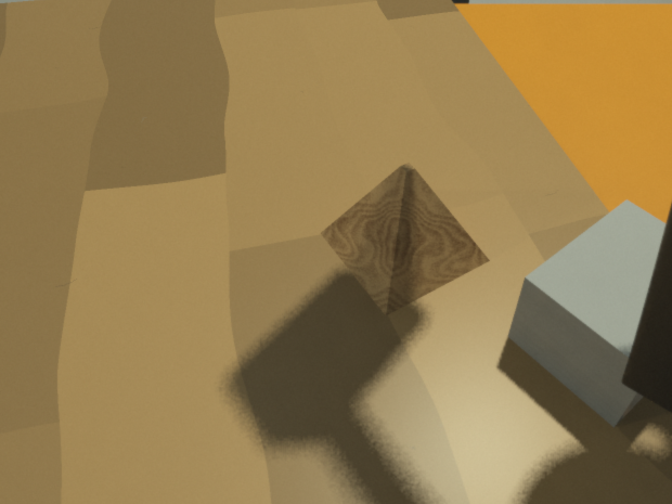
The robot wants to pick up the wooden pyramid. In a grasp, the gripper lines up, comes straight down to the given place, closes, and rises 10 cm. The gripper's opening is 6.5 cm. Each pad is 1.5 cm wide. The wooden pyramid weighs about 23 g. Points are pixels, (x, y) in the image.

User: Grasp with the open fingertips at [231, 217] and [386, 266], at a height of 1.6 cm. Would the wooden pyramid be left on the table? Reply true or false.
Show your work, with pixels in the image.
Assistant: Way in: a finger hits the wooden pyramid at [396, 242].
Answer: true
